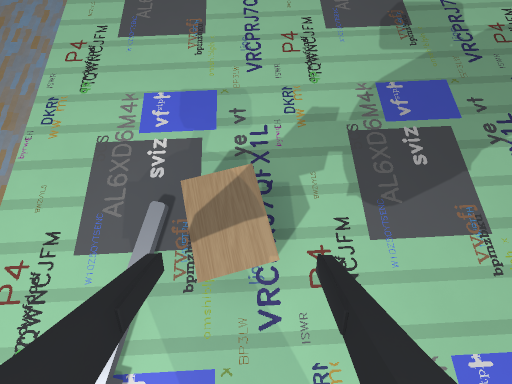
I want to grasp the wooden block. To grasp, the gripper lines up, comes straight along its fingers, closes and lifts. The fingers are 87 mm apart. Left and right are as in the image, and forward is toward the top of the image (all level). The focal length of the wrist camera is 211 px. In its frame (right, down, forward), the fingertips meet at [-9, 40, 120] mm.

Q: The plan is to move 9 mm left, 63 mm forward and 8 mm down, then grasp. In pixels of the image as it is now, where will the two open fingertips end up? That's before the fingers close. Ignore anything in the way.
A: [166, 166] and [292, 166]

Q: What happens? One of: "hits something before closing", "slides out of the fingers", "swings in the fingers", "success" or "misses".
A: misses
